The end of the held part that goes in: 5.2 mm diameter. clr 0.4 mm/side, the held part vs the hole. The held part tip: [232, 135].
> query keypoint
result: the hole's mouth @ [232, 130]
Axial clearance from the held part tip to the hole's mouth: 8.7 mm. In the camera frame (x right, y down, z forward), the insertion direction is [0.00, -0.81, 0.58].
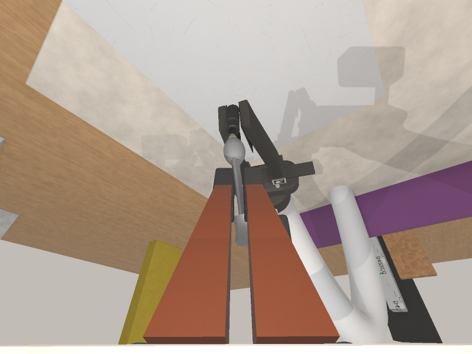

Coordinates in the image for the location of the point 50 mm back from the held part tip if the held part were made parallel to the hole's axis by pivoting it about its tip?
[231, 207]
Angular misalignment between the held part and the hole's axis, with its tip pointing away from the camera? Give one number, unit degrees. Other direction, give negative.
-1.0
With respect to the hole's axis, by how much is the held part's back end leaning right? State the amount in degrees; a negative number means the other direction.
+5.8
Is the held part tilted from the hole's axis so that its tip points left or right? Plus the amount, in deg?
left, 5.8°
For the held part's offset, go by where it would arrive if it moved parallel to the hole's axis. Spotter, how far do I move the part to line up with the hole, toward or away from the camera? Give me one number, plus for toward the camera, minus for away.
-4.4 mm
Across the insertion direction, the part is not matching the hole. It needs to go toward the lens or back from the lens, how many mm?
Back from the lens, 4.4 mm.
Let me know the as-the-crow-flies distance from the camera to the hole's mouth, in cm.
14.0 cm
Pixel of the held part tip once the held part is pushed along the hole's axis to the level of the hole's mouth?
[232, 125]
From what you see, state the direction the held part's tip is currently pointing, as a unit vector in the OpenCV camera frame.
[-0.10, -0.82, 0.56]
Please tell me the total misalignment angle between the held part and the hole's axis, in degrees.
5.9°
